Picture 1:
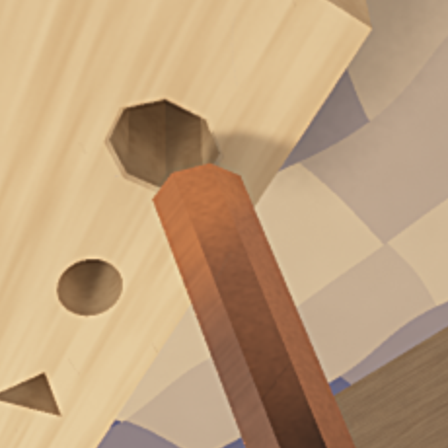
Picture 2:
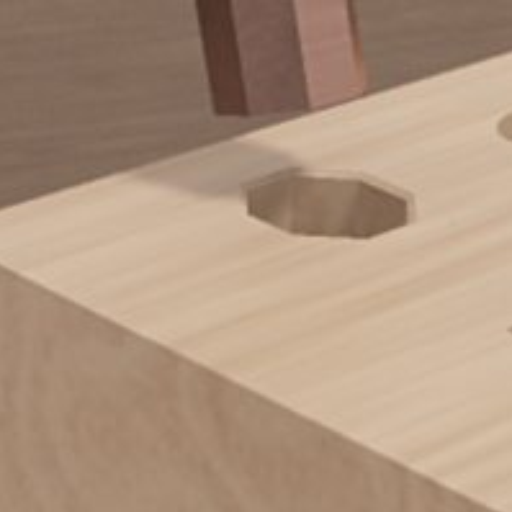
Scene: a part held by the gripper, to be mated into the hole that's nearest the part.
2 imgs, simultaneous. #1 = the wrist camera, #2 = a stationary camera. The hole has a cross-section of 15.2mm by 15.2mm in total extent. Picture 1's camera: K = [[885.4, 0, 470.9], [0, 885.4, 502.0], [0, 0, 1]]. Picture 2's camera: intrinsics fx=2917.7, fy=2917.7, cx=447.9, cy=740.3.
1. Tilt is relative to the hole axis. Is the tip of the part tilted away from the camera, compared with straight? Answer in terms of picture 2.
No
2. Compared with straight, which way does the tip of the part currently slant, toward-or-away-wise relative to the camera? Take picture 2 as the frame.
Toward the camera
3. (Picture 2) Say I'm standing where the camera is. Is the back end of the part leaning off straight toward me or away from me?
Away
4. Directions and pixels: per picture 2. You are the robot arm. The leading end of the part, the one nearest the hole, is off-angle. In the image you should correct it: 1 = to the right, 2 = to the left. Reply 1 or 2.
2
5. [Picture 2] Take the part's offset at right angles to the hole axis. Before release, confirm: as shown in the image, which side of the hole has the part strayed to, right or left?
Left
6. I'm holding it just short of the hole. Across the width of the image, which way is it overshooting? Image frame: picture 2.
To the left.
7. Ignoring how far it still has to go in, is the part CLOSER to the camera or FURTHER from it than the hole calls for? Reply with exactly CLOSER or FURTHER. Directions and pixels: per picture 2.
FURTHER
